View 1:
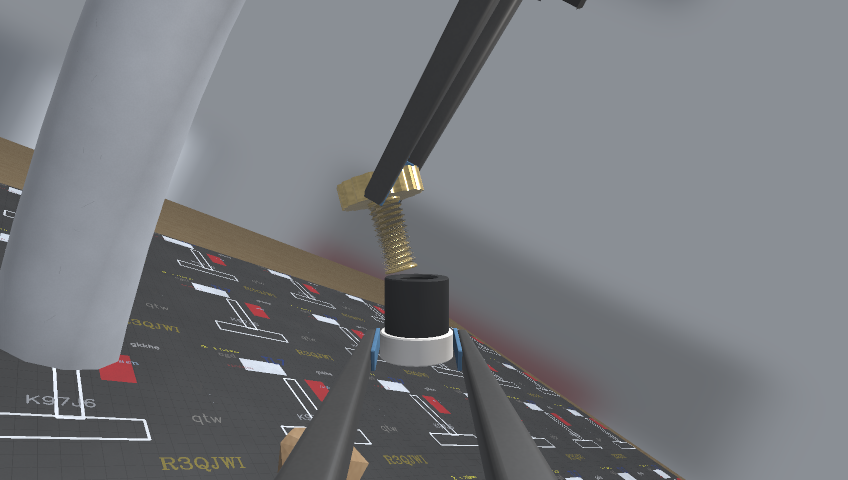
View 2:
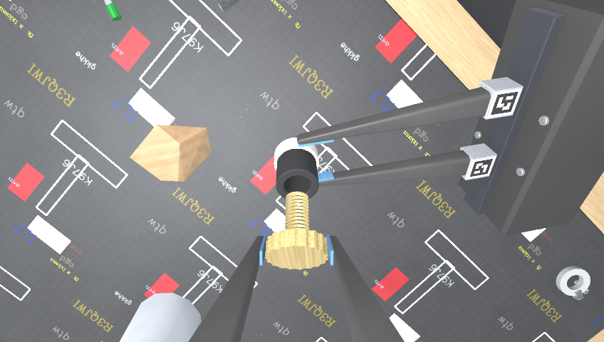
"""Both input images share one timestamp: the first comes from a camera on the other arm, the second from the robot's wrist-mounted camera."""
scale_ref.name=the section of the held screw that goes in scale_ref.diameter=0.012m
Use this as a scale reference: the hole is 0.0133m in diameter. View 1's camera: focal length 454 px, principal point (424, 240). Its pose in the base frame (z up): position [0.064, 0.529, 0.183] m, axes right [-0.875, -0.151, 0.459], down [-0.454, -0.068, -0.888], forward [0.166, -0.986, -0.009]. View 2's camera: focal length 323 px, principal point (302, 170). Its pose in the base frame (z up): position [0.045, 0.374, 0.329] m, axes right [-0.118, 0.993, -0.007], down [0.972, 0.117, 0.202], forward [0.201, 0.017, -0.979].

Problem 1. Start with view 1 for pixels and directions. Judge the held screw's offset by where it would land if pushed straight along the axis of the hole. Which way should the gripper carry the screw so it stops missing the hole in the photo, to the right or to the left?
It should carry it to the right.
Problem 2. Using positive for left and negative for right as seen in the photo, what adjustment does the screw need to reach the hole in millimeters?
-5 mm
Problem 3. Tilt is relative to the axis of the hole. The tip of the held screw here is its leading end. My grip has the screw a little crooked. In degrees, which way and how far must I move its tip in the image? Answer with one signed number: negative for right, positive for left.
15°
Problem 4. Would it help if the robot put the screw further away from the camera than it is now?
No
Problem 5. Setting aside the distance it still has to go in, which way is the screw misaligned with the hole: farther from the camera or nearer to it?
Farther
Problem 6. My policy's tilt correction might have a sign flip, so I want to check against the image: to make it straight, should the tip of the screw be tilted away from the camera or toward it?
The tip should be tilted away from the camera.
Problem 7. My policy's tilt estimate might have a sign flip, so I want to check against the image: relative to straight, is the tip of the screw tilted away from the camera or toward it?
The tip is tilted toward the camera.
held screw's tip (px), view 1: (401, 270)
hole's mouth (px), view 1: (416, 276)
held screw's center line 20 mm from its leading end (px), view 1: (386, 213)
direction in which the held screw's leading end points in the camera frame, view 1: [0.25, 0.97, -0.01]
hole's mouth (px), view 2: (297, 186)
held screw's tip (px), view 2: (297, 197)
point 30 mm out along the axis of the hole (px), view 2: (299, 231)
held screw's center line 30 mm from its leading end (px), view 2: (296, 252)
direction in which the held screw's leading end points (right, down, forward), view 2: [-0.01, -0.80, 0.59]
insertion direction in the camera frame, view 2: [-0.04, -0.62, 0.78]
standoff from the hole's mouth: 2 mm
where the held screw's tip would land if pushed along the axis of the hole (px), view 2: (296, 194)
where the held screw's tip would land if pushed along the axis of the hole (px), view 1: (401, 276)
